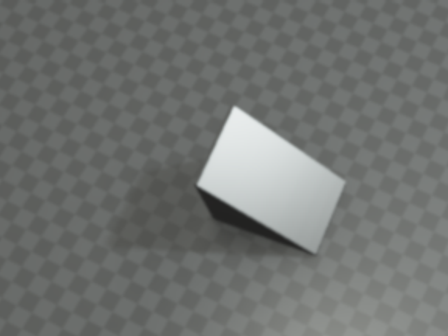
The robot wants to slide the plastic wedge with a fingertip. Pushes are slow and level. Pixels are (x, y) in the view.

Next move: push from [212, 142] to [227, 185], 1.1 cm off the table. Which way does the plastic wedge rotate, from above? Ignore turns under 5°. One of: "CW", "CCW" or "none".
CCW
